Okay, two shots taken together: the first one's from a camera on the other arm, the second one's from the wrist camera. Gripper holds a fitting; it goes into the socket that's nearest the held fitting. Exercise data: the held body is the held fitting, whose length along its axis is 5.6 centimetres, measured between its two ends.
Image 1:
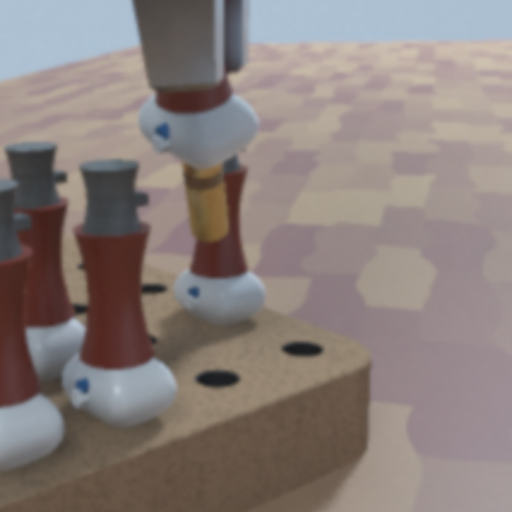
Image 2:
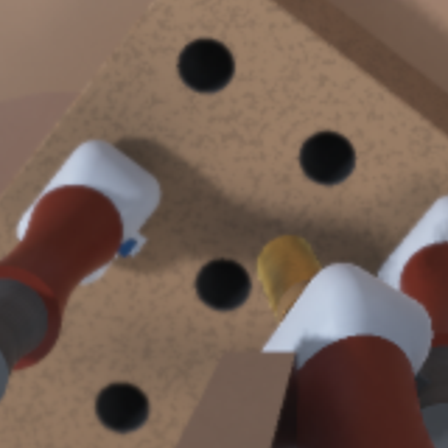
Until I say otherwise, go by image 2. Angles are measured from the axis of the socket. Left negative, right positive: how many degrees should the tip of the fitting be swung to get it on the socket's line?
21°
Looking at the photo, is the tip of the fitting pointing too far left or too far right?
It's pointing too far left.
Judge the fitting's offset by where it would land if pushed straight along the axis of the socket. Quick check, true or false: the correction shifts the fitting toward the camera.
True
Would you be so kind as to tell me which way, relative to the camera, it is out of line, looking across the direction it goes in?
Away from the camera
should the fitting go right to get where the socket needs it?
yes
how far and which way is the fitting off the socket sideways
1.2 mm left
